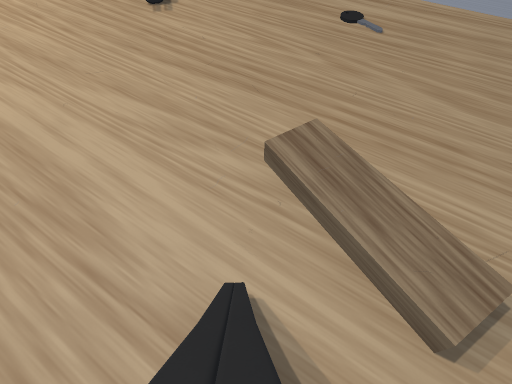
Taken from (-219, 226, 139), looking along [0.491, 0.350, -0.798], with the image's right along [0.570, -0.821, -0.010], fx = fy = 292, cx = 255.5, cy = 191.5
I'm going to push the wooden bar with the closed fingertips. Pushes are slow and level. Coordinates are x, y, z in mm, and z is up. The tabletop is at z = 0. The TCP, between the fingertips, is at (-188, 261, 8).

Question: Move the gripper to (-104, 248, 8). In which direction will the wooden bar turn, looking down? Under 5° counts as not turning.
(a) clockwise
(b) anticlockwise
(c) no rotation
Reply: a
